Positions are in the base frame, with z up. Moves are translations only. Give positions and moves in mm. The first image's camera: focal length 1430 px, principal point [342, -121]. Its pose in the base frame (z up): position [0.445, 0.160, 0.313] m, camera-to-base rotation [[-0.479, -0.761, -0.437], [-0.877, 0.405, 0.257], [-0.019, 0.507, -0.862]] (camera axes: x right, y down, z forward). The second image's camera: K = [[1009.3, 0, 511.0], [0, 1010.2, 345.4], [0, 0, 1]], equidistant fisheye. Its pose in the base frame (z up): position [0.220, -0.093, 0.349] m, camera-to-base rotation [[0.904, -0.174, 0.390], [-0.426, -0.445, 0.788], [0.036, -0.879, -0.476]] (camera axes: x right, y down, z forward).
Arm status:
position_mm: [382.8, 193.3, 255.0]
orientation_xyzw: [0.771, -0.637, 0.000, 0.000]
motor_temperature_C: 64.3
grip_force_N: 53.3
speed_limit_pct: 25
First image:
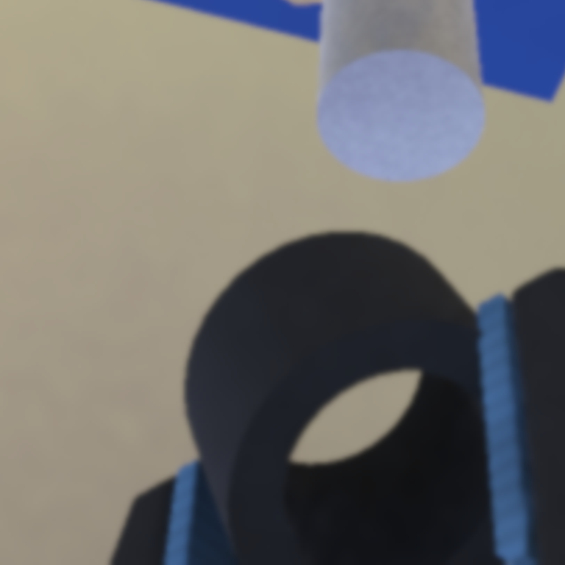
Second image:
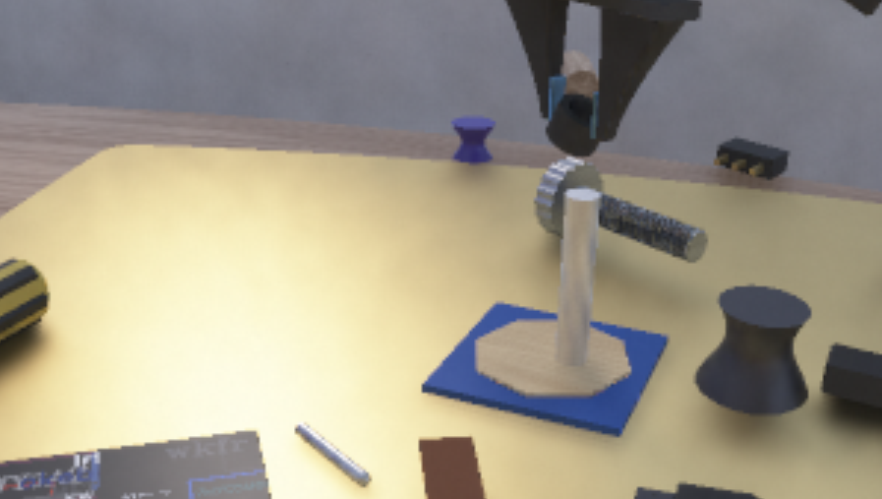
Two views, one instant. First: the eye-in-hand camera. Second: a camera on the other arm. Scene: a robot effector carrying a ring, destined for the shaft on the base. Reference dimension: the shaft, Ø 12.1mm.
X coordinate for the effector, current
382.8 mm

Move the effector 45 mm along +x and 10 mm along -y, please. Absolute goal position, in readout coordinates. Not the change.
[427.8, 183.3, 255.0]
